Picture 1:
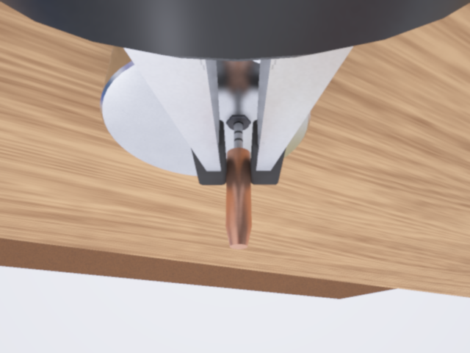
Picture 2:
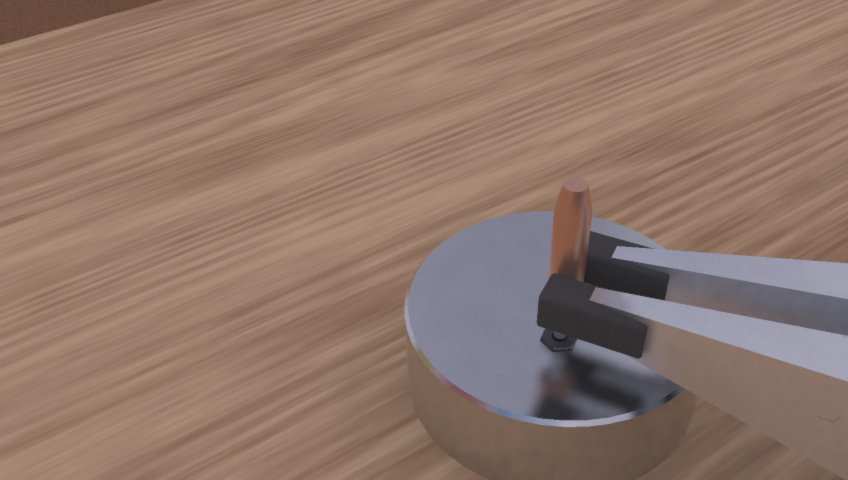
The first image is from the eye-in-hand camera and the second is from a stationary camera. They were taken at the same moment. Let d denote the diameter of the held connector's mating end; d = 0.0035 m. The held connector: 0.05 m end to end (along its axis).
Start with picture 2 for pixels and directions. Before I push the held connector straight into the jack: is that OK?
Yes. It's lined up and straight, so push it straight in.
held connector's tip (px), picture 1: (238, 124)
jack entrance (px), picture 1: (238, 124)
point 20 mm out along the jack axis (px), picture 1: (238, 167)
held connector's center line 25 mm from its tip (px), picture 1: (238, 179)
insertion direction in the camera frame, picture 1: [0.00, -0.88, 0.47]
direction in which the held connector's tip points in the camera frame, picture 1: [0.00, -0.88, 0.47]
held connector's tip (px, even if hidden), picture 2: (559, 335)
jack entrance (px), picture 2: (559, 336)
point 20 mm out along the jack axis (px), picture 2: (564, 281)
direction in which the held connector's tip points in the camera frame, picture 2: [0.03, 0.77, 0.64]
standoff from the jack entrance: 0.1 mm
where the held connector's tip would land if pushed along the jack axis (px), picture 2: (559, 336)
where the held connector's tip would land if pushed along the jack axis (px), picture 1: (238, 124)
